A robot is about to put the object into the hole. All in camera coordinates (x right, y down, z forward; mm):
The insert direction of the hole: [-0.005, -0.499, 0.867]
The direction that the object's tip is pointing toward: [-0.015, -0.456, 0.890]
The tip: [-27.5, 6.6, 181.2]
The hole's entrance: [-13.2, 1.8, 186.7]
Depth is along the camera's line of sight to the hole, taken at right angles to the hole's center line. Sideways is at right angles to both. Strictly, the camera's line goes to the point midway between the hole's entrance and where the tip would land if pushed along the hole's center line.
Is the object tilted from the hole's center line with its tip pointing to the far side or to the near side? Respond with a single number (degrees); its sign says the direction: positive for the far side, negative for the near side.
+3
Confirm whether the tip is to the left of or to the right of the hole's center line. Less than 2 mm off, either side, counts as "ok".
left
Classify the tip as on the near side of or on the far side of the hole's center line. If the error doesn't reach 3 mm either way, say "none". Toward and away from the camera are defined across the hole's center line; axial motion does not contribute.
far side
